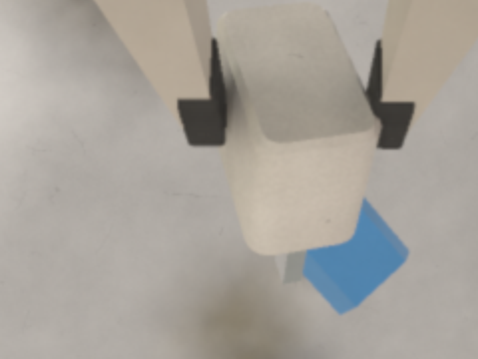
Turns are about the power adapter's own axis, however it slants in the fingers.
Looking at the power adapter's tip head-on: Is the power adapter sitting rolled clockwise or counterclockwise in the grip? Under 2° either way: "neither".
clockwise
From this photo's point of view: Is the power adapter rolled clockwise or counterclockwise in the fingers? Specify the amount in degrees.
counterclockwise, 16°
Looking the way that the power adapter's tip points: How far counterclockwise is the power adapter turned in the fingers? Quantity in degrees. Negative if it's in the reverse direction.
16
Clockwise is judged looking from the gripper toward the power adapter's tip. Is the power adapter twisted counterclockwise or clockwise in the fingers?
counterclockwise
